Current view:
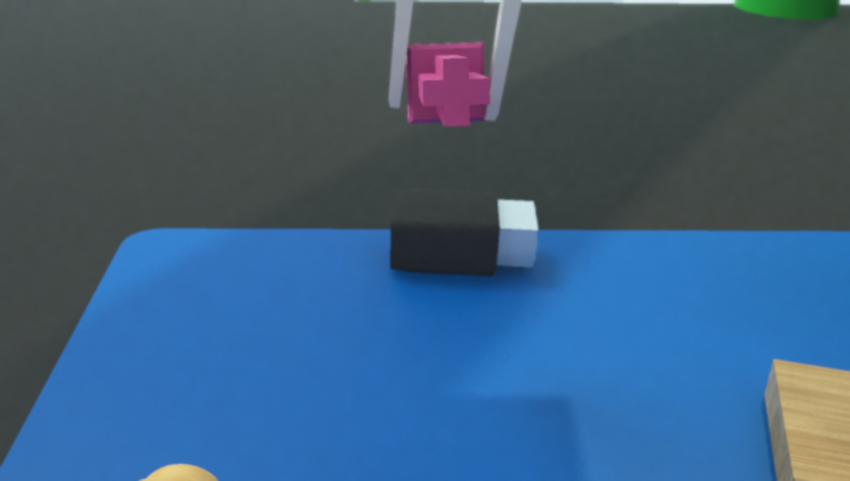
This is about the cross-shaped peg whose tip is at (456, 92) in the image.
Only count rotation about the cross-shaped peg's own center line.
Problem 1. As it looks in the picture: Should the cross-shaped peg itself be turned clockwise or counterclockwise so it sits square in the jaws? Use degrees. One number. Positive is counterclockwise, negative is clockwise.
-10

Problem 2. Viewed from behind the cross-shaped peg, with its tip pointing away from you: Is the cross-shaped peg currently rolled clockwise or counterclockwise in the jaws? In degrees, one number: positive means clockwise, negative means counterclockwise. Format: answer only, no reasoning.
+10
